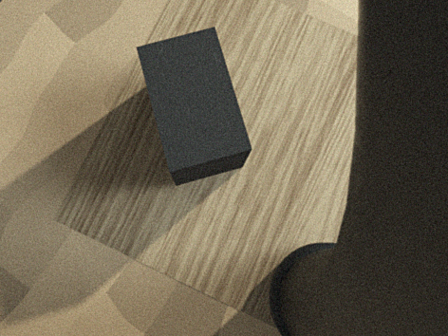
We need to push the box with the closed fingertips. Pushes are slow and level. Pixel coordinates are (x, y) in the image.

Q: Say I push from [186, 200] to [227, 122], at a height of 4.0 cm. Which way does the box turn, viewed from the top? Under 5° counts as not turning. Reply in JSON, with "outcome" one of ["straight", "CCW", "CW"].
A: {"outcome": "CCW"}

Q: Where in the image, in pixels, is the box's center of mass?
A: [194, 112]

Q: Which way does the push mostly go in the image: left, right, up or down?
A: up
